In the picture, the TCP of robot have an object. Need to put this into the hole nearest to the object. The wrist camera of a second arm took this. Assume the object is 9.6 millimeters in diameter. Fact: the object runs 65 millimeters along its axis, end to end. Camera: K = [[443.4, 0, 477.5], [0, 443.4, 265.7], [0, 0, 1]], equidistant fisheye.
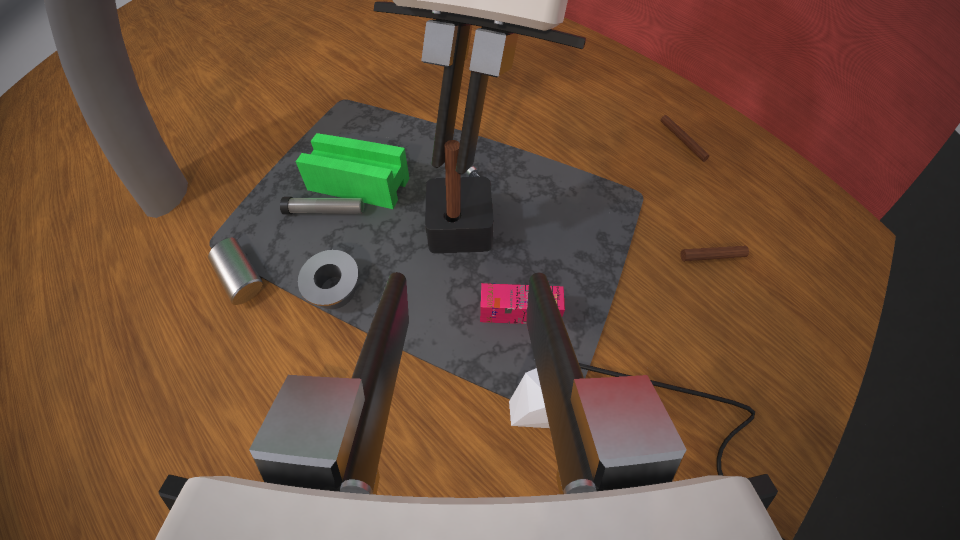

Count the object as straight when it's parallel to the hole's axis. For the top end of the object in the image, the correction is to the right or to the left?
left

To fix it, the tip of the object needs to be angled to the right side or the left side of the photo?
It needs to be angled to the right side.
